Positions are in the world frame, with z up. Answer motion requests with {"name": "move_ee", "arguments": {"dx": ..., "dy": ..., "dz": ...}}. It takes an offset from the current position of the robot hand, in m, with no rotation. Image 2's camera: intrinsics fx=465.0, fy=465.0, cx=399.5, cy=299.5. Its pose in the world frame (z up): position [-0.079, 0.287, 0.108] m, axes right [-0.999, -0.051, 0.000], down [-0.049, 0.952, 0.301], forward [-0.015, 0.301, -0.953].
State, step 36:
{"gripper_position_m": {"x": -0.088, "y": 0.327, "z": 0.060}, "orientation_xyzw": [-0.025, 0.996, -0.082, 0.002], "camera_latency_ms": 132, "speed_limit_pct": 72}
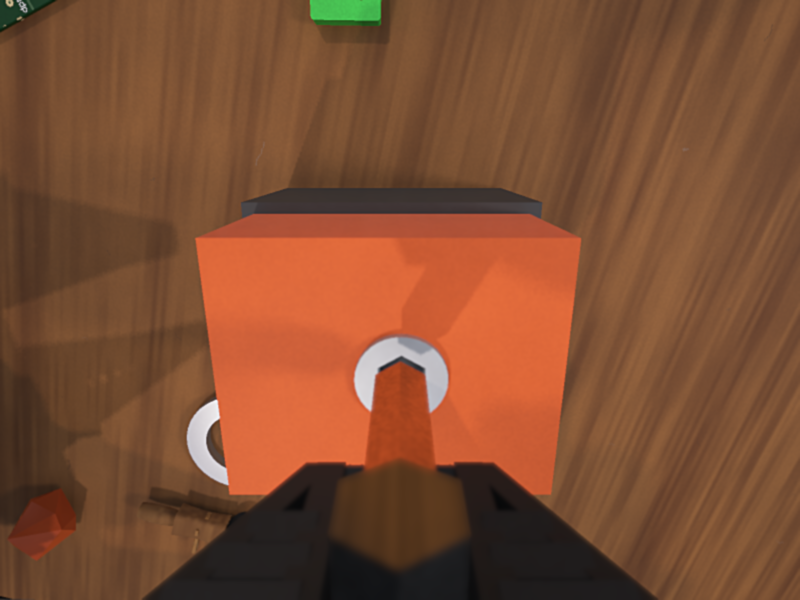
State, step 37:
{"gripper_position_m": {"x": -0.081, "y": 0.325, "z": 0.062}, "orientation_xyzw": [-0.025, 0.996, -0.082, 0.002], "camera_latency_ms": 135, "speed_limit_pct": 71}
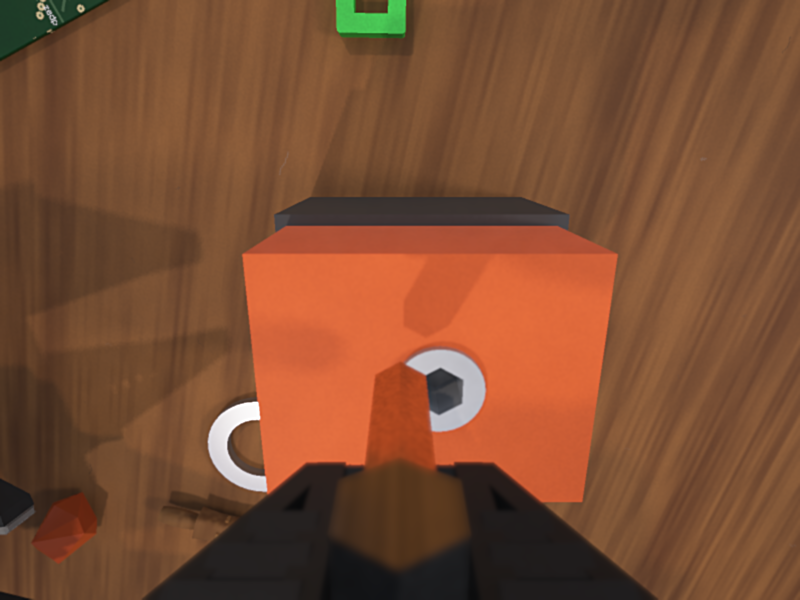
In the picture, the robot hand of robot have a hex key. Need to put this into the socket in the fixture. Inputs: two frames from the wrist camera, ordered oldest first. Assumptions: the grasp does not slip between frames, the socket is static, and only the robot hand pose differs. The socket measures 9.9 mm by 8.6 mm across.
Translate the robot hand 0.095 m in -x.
{"name": "move_ee", "arguments": {"dx": -0.095, "dy": 0.000, "dz": 0.000}}
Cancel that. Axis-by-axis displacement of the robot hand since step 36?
{"x": 0.007, "y": -0.002, "z": 0.002}
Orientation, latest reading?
[-0.025, 0.996, -0.082, 0.002]
